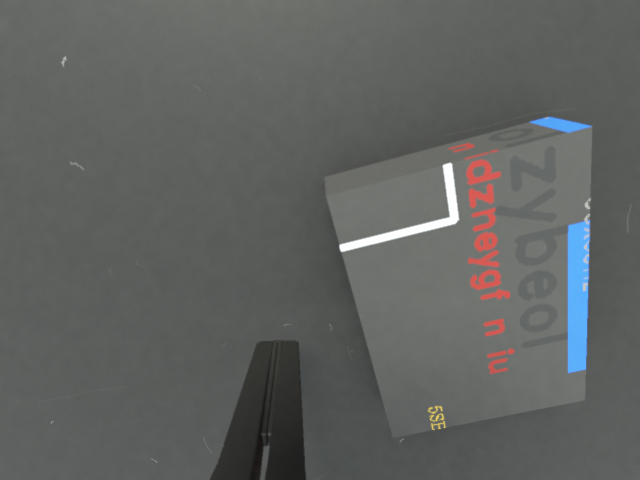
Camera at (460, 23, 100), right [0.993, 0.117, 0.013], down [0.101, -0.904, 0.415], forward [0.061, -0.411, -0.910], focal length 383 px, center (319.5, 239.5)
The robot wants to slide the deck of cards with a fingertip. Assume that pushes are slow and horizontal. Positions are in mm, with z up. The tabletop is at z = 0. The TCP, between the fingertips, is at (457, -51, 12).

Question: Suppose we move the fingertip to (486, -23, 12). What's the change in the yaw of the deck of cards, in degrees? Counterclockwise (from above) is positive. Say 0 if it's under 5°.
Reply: -18

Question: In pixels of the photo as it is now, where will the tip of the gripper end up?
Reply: (395, 270)

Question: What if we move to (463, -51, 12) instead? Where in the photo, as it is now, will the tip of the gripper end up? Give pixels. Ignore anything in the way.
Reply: (298, 346)

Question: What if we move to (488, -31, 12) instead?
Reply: (394, 295)

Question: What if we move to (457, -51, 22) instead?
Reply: (275, 370)
